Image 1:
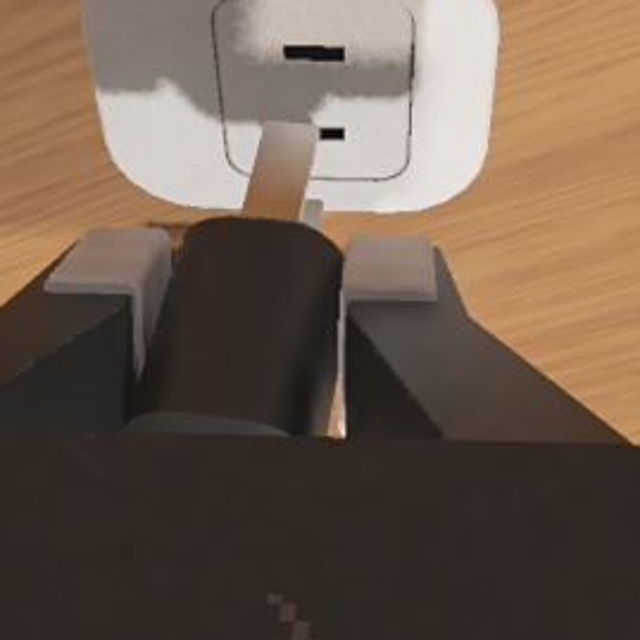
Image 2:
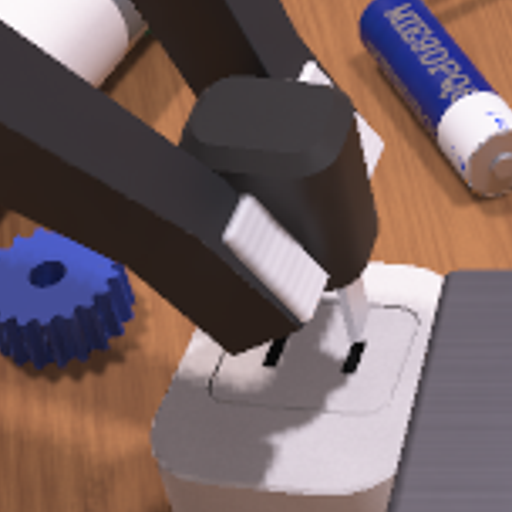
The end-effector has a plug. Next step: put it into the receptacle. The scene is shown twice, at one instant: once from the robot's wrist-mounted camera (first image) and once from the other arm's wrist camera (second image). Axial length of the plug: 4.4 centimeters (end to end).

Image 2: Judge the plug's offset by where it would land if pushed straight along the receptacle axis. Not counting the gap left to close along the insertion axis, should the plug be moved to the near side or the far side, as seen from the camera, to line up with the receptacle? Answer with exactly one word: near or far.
far
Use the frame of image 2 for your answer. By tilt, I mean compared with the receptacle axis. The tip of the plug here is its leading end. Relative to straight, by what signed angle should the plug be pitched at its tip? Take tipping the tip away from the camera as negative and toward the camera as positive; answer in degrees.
+7°
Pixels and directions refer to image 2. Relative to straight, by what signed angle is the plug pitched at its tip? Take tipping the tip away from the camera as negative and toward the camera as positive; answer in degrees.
-7°
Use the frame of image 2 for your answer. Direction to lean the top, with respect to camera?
Away from the camera.
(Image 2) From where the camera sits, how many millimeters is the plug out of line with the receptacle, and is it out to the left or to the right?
2 mm, to the right
